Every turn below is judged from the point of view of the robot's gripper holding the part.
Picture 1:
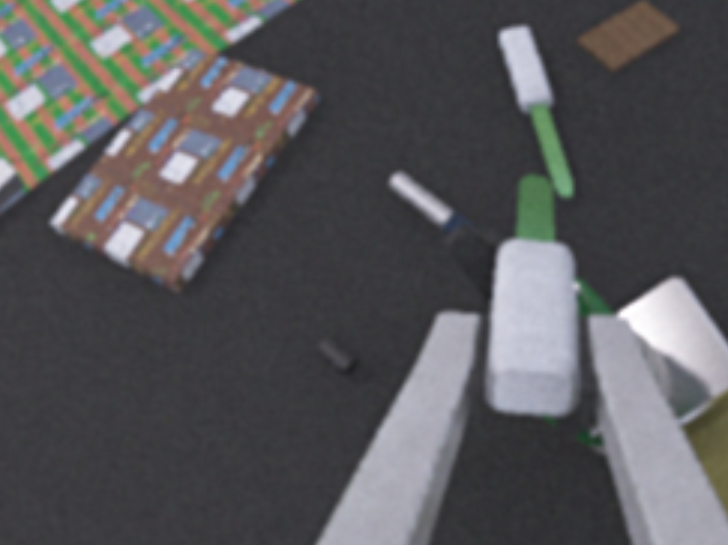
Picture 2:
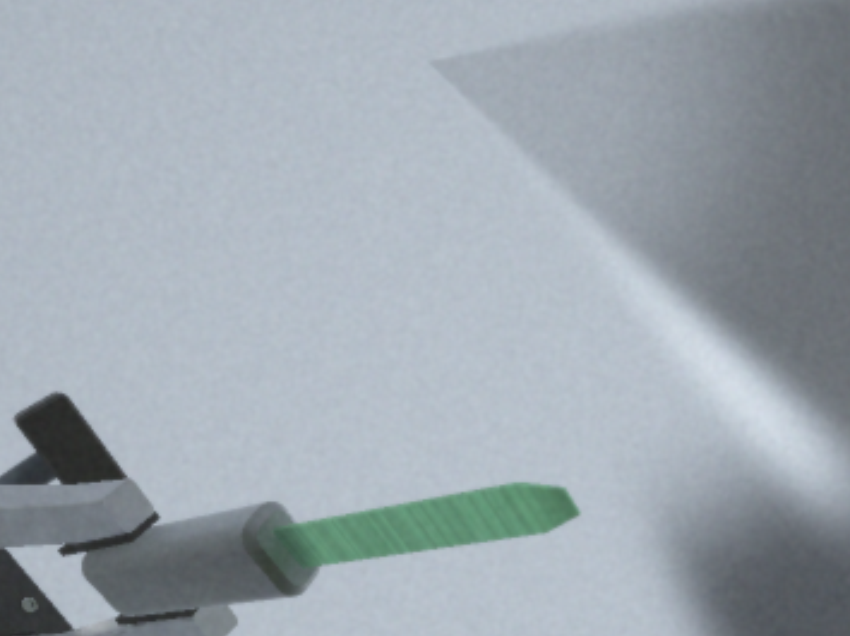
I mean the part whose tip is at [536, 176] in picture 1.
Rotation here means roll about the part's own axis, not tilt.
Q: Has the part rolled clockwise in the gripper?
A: Yes

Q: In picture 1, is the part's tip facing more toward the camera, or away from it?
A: Away

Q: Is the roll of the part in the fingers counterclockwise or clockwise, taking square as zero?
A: Clockwise
